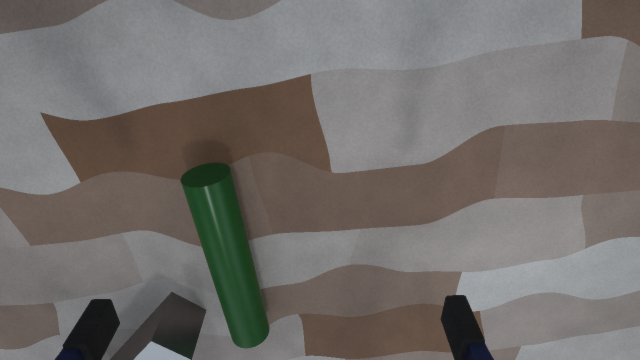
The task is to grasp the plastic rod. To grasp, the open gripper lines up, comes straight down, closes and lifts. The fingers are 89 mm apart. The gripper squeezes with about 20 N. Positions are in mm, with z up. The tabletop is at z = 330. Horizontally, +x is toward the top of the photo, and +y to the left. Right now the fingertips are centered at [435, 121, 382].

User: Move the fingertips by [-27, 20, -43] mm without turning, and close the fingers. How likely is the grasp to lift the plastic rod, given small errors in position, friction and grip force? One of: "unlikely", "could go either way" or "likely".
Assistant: could go either way

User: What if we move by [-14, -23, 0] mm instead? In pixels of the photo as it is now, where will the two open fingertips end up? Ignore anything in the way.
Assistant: [207, 344] and [512, 340]

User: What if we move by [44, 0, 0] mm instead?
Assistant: [64, 168] and [474, 165]

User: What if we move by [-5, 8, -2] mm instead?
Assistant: [97, 317] and [409, 313]
